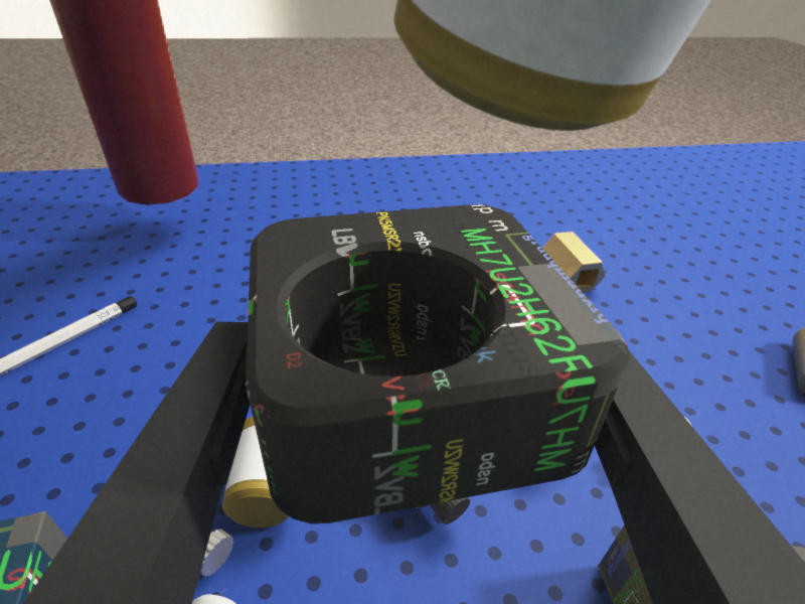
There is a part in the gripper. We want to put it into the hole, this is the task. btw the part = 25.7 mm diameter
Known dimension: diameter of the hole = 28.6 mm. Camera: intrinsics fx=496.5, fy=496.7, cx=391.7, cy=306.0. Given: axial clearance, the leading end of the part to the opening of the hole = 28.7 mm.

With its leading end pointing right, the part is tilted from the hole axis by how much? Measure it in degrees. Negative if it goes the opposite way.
-13

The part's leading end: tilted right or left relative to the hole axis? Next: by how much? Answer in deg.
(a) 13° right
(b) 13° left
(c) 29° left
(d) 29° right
b

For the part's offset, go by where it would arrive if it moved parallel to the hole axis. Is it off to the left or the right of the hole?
right

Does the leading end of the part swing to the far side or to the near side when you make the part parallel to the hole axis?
Near side

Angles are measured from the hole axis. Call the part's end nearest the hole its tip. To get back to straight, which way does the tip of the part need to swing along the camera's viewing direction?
Toward the camera

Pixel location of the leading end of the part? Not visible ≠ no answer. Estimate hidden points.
(513, 68)

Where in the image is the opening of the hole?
(391, 296)

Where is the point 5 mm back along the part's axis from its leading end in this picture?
(534, 16)

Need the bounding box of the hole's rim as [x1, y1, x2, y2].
[285, 244, 497, 369]

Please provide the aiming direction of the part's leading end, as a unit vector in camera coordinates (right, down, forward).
[-0.21, 0.62, 0.76]

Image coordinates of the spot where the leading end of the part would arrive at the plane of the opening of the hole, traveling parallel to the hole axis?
(479, 298)

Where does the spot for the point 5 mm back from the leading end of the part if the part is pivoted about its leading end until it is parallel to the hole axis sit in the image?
(521, 11)

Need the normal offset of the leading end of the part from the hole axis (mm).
12 mm
